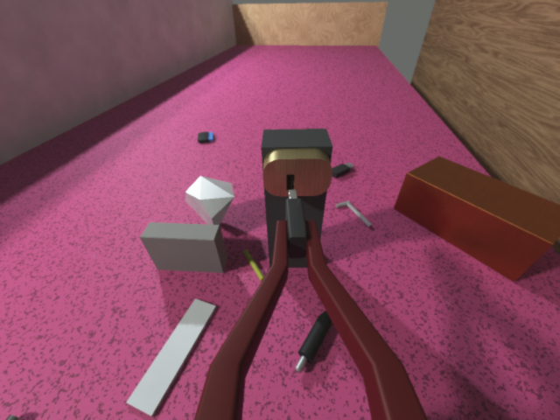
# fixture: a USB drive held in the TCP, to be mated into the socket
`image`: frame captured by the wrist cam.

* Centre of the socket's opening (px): (290, 182)
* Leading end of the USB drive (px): (292, 197)
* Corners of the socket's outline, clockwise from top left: (286, 174), (294, 174), (294, 190), (286, 190)
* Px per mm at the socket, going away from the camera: 1.2
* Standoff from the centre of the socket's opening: 16 mm
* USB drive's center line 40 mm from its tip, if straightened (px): (295, 245)
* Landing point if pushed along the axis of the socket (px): (291, 183)

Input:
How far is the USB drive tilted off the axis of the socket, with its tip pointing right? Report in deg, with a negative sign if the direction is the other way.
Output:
-2

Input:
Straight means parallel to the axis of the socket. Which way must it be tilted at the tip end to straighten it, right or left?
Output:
right

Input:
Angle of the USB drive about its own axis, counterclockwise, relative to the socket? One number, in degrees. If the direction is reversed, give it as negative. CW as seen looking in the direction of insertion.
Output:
-1

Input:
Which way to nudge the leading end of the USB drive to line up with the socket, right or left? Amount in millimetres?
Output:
Left, 1 mm

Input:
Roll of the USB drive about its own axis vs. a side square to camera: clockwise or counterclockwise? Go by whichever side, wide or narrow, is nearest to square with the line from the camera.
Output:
Clockwise
